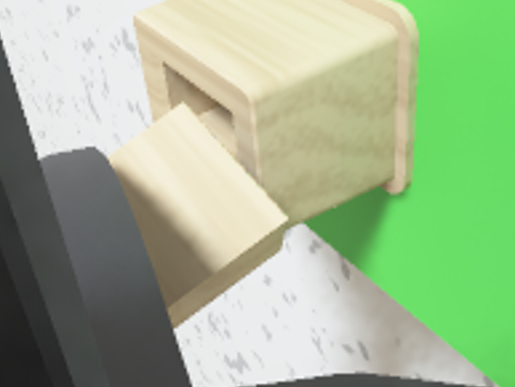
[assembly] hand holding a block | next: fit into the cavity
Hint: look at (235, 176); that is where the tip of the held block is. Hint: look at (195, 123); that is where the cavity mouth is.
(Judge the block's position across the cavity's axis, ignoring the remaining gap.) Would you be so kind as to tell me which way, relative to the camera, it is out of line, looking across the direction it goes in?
Toward the camera
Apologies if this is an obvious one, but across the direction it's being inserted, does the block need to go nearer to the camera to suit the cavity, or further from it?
further
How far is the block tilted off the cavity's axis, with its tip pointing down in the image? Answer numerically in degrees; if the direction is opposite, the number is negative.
-12
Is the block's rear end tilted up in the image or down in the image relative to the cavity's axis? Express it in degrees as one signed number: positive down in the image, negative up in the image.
12
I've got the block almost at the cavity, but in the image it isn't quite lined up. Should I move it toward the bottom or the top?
top
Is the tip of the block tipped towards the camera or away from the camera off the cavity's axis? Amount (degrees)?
towards, 6°
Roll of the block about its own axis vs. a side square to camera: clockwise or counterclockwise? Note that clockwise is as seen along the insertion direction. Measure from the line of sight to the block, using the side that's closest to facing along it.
counterclockwise
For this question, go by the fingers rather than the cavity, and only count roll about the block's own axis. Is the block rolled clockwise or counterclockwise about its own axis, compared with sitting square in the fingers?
clockwise
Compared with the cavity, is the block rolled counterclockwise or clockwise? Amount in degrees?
clockwise, 29°
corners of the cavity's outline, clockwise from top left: (155, 61), (228, 116), (238, 190), (167, 129)
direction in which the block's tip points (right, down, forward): [0.81, -0.59, 0.04]
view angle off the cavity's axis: 69°
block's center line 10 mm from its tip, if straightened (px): (165, 208)
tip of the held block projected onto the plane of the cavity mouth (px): (251, 168)
